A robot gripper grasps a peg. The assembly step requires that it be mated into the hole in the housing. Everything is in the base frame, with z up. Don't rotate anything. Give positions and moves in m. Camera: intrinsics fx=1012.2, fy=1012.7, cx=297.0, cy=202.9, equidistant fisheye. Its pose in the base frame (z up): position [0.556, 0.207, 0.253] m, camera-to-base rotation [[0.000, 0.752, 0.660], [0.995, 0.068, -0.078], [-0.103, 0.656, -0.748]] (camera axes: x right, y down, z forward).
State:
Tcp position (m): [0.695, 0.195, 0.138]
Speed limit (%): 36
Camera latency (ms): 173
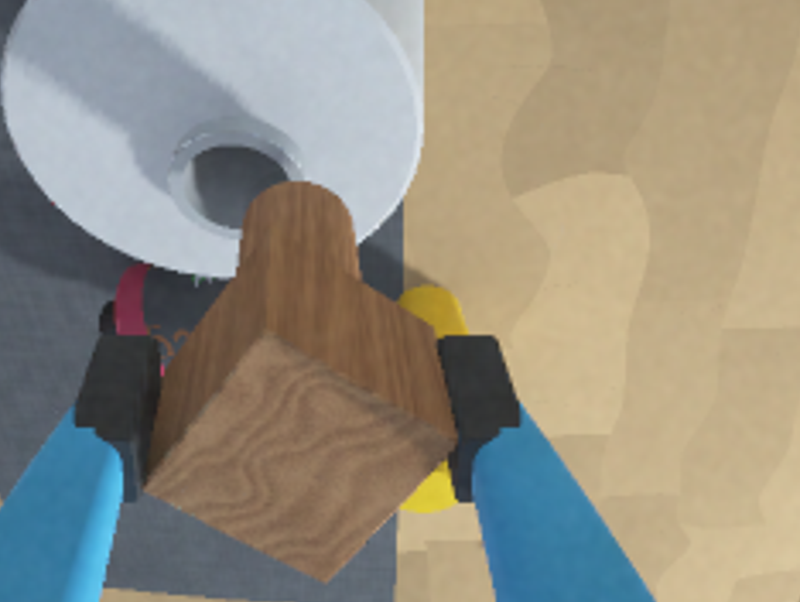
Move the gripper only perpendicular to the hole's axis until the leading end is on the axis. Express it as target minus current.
[-0.003, -0.016, 0.000]
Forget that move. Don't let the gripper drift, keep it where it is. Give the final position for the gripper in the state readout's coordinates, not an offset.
[0.695, 0.195, 0.138]
